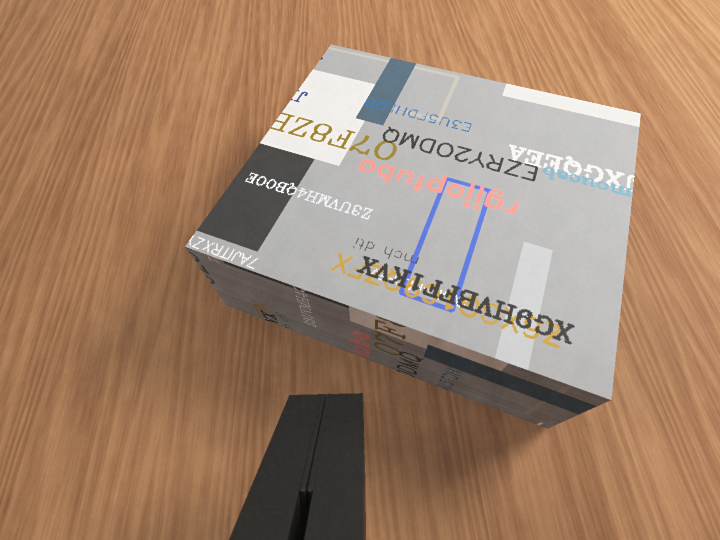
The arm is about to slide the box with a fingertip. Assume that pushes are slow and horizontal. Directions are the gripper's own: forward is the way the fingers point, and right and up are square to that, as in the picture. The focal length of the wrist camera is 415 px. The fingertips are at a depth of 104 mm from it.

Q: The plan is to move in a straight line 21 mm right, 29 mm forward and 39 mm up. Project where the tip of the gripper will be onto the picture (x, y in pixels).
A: (397, 263)

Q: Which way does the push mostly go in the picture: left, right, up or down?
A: up

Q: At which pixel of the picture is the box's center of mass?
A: (426, 212)

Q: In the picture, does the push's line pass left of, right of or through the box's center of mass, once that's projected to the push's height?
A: Through it

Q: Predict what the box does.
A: It slides along with almost no turn.
